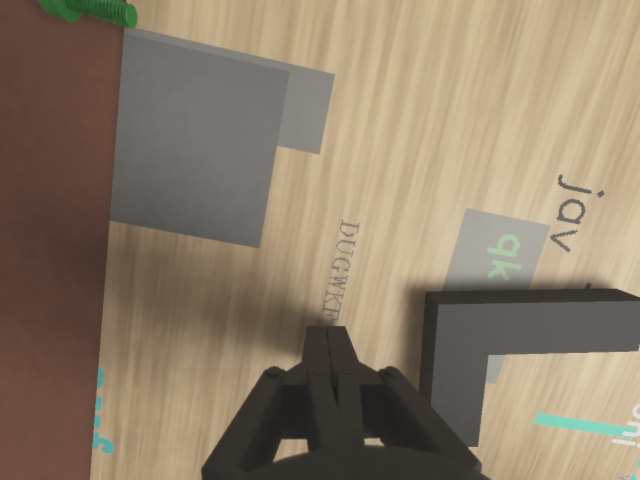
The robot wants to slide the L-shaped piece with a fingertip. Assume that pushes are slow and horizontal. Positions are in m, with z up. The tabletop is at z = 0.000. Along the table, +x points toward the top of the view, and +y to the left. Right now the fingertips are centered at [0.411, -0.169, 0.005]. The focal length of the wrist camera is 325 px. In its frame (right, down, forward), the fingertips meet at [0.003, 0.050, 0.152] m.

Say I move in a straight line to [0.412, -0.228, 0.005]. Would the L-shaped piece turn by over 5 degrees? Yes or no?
No

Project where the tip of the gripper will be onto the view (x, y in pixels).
[448, 343]

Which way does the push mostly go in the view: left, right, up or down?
right

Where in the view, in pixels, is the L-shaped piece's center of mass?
[501, 345]

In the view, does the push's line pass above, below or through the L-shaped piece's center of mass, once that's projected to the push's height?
Through it

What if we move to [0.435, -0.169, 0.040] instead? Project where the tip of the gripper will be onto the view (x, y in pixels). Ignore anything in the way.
[331, 336]
